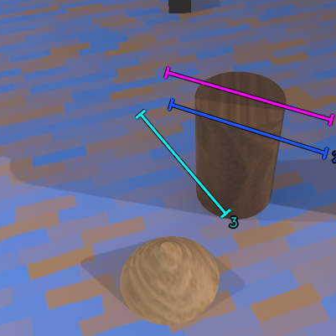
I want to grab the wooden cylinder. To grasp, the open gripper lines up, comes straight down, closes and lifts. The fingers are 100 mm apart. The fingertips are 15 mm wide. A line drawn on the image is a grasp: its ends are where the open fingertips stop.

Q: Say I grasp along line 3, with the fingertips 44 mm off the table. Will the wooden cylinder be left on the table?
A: Yes.
